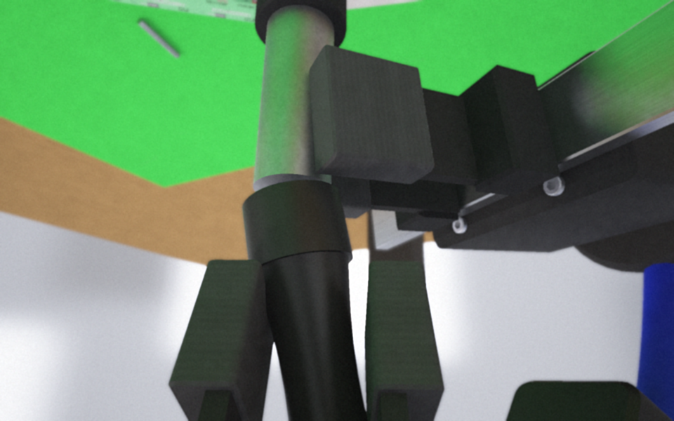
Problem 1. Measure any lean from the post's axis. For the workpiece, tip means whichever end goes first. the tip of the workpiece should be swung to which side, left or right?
right

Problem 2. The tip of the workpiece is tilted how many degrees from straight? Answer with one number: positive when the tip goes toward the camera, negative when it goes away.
-3°
